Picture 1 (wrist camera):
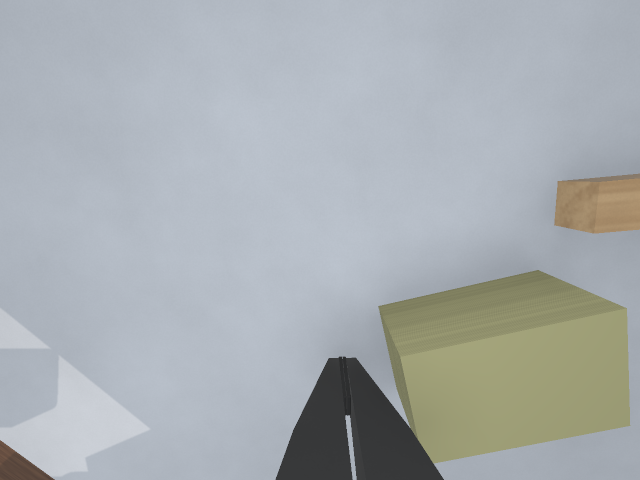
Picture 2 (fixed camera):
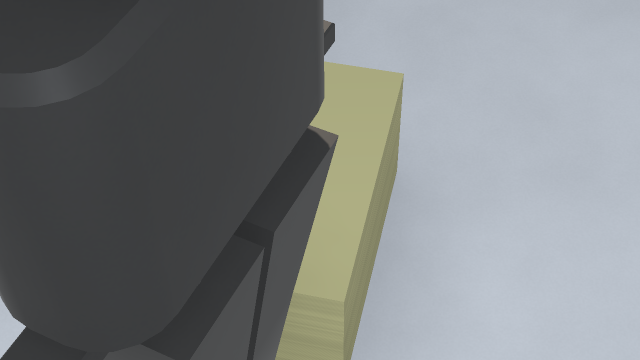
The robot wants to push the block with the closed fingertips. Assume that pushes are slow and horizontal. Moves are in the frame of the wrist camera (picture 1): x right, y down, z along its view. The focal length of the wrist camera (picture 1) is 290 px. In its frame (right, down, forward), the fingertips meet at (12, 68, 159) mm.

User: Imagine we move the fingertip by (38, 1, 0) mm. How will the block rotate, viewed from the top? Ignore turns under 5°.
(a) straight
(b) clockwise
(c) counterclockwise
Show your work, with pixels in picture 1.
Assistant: The push goes from (342, 364) to (411, 367).
In picture 1, it goes mostly right.
The center of mass is at (486, 357). Projected to the push's height, it's at (468, 337).
The push's line passes below the center of mass.
Pushing right, below the center of mass, turns it counterclockwise.
Answer: c

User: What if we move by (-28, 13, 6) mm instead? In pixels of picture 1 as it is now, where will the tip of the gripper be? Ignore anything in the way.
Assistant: (292, 383)

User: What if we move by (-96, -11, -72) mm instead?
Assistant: (39, 430)
